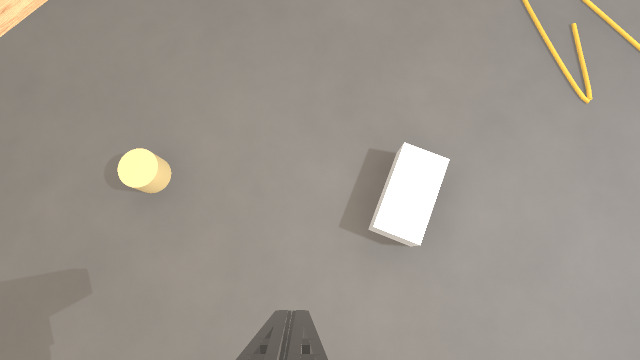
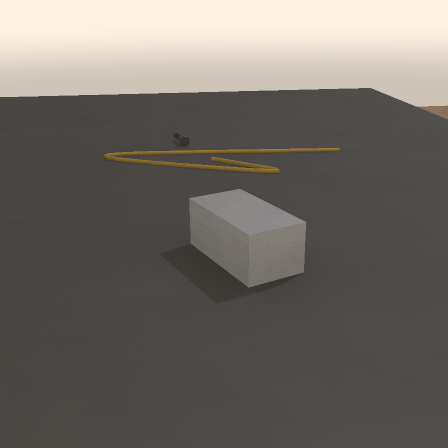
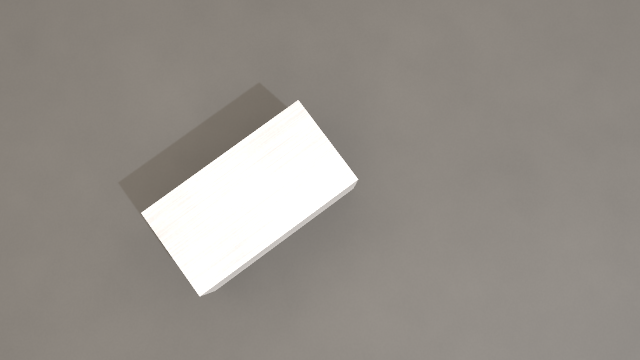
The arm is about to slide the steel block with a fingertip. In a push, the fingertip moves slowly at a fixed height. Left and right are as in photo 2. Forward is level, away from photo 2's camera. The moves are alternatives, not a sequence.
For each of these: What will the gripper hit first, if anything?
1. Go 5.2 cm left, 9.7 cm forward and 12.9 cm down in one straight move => Nothing
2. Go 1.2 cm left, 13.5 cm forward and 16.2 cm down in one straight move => The steel block
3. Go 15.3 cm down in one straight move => Nothing
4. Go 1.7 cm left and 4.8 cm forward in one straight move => Nothing
